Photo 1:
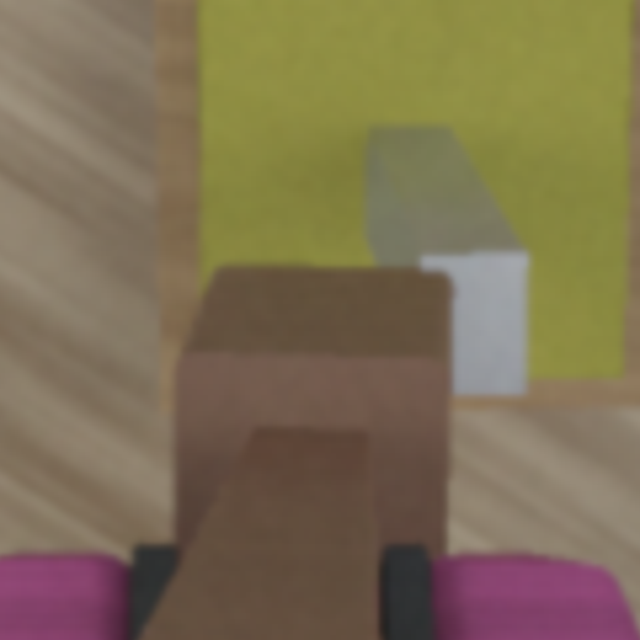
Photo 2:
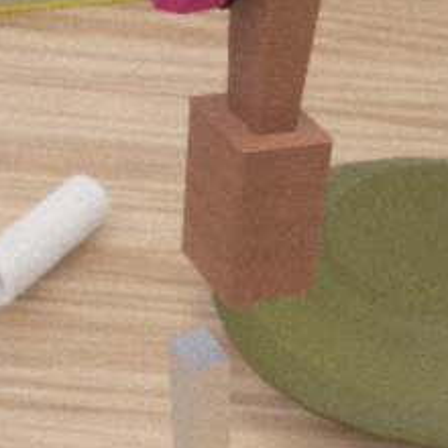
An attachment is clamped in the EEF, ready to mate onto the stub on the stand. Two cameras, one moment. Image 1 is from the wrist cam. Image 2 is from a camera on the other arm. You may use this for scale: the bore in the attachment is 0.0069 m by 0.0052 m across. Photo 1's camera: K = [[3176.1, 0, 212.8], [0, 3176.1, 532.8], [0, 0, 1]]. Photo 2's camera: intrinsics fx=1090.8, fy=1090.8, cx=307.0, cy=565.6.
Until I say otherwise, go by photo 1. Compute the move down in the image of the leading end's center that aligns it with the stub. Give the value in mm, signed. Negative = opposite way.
-1.9

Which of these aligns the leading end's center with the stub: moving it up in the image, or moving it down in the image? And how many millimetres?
up, 1.9 mm

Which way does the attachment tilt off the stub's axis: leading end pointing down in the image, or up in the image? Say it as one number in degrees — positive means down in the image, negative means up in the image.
0

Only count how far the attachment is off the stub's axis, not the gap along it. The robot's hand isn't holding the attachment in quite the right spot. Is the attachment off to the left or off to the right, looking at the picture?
It's off to the left.

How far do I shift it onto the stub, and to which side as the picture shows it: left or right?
6.8 mm to the right

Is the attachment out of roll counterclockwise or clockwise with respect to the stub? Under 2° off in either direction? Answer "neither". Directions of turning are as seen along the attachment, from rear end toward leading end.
neither

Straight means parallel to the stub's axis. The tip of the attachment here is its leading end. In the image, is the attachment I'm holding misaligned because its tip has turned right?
Yes

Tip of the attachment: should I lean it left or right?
Left.
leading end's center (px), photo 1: [330, 403]
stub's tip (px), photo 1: [473, 325]
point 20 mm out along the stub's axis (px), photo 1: [523, 433]
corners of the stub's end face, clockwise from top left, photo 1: [422, 255], [526, 254], [524, 394], [420, 395]
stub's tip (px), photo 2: [198, 348]
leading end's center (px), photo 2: [245, 271]
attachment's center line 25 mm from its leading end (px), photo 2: [269, 35]
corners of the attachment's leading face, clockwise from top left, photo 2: [178, 249], [261, 236], [312, 293], [227, 309]
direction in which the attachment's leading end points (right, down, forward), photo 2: [-0.13, 0.68, 0.72]
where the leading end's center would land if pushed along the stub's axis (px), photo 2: [244, 322]
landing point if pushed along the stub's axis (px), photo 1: [322, 367]

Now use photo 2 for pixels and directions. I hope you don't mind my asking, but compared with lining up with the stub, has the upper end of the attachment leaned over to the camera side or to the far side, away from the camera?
Far side

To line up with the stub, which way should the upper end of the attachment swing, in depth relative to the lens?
Toward the lens

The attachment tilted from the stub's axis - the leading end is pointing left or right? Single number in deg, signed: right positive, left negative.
-5

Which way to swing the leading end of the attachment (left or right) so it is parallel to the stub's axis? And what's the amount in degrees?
right, 5°
